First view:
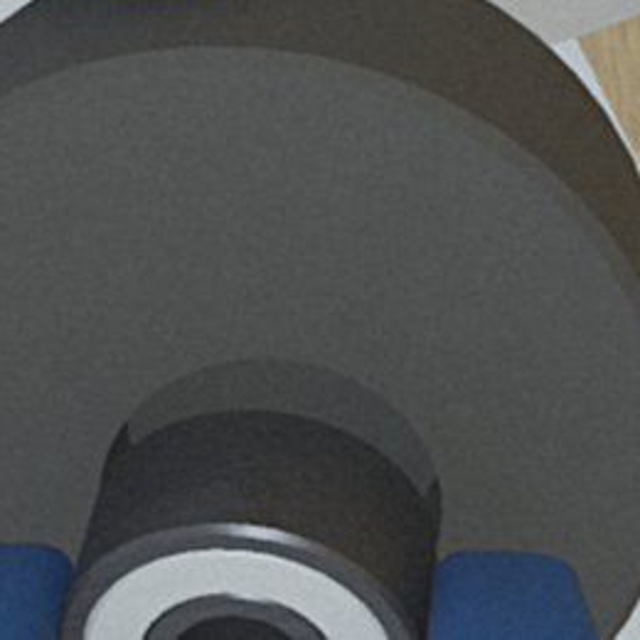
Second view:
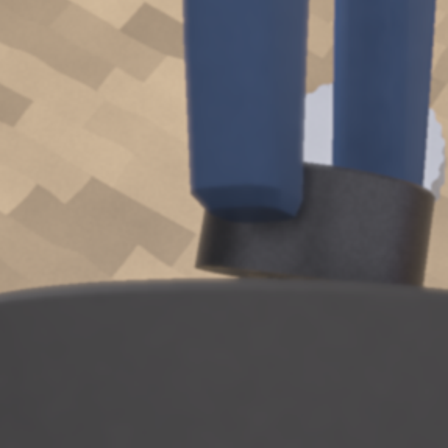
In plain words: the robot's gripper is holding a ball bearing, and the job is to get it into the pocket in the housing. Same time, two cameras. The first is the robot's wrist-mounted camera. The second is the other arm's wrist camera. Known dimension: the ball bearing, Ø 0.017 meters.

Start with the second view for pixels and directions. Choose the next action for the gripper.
Tilt the ball bearing's rear end 7° left and 6° farther from the camera, pivoting on its leading end. Then push it straight in.
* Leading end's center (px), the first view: (264, 542)
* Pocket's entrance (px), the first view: (271, 507)
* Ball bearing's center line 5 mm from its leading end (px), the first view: (248, 619)
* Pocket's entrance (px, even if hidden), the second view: (308, 324)
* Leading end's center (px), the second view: (308, 283)
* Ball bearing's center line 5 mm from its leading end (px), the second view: (318, 216)
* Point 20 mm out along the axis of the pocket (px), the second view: (315, 65)
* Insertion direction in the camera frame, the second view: [0.00, 0.94, -0.33]
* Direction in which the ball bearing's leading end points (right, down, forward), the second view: [-0.13, 0.96, -0.24]
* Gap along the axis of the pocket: 3 mm
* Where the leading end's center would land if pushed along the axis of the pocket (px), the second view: (307, 324)
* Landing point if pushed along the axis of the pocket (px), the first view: (271, 506)
